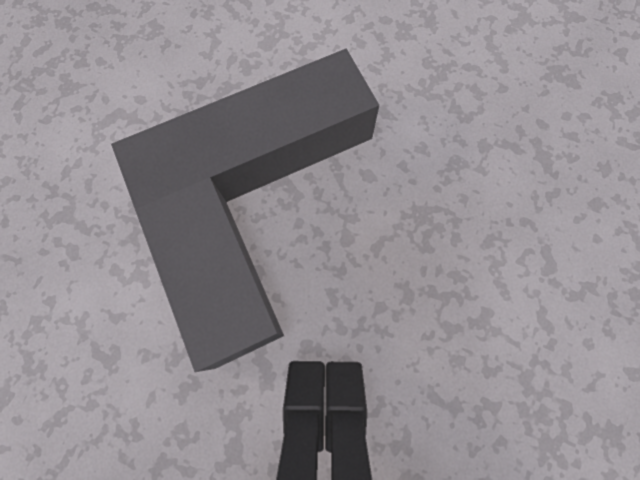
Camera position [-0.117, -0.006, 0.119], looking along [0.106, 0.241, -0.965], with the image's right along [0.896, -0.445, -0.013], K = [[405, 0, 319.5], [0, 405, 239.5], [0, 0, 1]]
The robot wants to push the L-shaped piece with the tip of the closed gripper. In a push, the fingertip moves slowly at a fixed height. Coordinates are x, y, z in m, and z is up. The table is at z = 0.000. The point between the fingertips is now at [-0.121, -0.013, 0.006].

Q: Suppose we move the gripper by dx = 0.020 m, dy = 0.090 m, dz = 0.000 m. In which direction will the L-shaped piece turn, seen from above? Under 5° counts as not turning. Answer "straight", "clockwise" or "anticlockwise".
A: anticlockwise

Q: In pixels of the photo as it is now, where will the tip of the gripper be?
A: [254, 88]

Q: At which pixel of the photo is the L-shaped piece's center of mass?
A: [238, 189]

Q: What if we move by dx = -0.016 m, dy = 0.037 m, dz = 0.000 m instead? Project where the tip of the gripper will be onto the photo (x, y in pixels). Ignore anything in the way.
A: [215, 283]

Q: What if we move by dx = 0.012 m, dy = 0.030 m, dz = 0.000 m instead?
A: [315, 263]

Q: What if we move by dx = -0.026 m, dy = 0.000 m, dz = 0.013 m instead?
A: [223, 439]
